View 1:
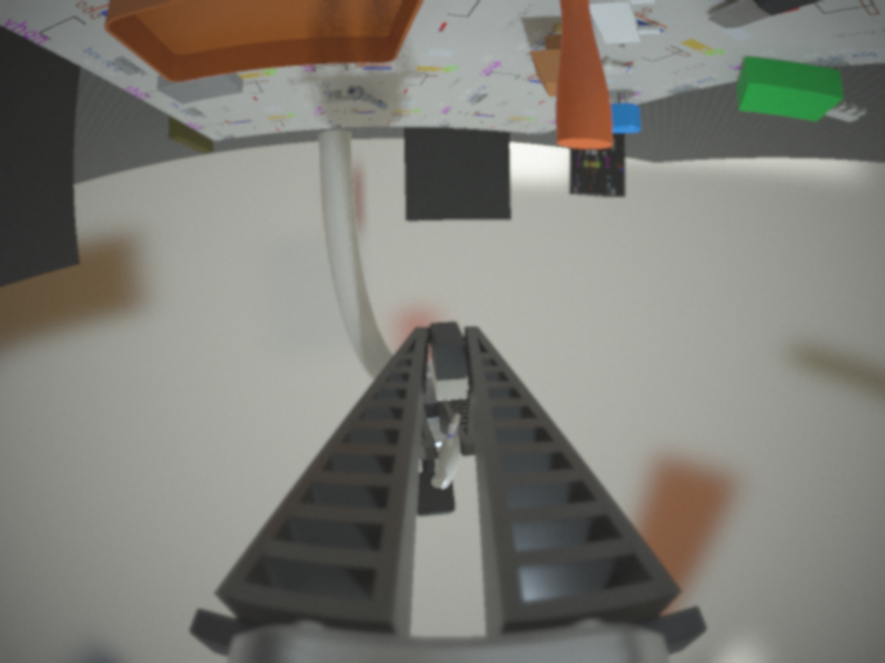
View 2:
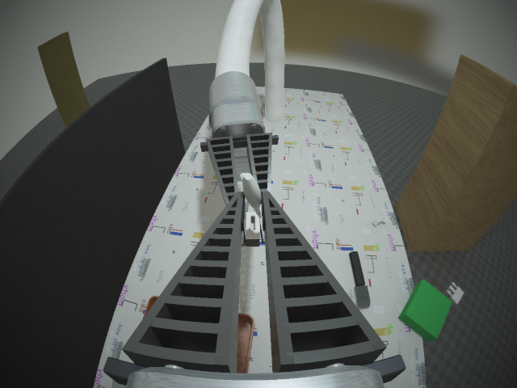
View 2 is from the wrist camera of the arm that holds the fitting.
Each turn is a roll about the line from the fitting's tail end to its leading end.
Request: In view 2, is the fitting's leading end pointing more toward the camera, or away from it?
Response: away
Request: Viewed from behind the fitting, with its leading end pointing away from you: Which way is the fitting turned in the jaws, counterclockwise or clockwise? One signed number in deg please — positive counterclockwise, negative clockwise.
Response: 24.1
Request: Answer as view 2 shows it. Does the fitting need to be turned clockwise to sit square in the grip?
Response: yes
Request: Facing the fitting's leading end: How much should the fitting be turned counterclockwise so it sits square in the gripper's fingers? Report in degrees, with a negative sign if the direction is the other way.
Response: 24.1
